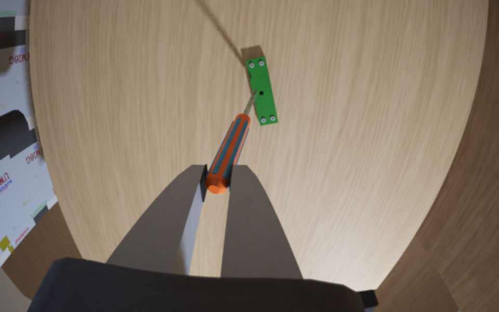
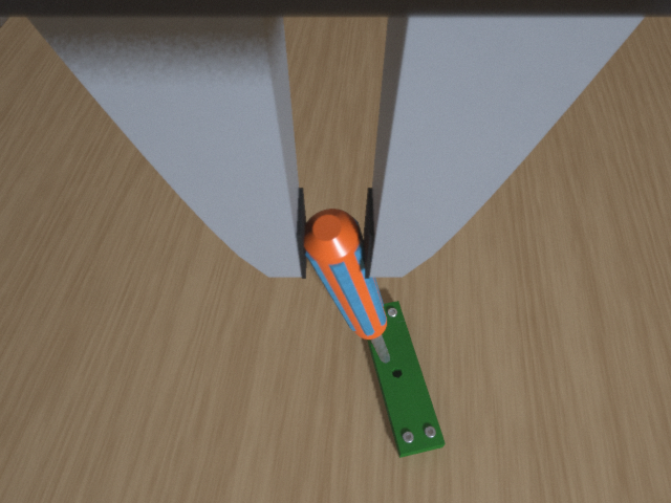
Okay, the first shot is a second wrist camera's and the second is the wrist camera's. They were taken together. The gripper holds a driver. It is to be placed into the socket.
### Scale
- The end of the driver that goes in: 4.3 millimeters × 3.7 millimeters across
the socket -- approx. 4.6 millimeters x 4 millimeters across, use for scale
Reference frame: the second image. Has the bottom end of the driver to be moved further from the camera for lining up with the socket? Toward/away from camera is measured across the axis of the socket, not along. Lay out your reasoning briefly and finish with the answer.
Tip at (385, 358), socket at (397, 372)
Gap along the axis ≈ 7.5 mm
Pushed straight in, it lands at (384, 365)
Its miss has a component of 4.6 px further from the camera
Scale that way ≈ 2.2 px/mm
Offset = 4.6 / 2.2 = 2.1 mm
Final answer: No
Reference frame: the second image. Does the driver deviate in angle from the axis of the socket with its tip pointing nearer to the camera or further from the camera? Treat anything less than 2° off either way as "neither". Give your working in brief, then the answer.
Tip at (385, 358)
50 mm back along its center line: (372, 328)
If it were straight, that would be at (394, 302)
The difference has a component of 28.9 px nearer to the camera
At about 2.68 px/mm, that's 28.9 / 2.68 = 10.8 mm
Its rear end leans asin(10.8 / 50) = 12° that way, so its tip points further from the camera
Final answer: Further
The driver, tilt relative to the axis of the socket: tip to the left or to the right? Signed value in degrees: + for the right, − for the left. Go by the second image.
6
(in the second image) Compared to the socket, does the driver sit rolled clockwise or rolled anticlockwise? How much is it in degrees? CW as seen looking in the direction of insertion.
12° clockwise
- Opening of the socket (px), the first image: (261, 93)
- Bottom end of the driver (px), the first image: (255, 90)
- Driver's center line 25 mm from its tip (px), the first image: (251, 101)
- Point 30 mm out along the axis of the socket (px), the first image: (262, 99)
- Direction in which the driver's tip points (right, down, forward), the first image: [0.18, -0.59, 0.79]
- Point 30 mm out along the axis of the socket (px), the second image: (403, 344)
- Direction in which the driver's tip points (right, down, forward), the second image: [0.18, 0.39, 0.90]
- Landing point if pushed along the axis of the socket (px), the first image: (255, 89)
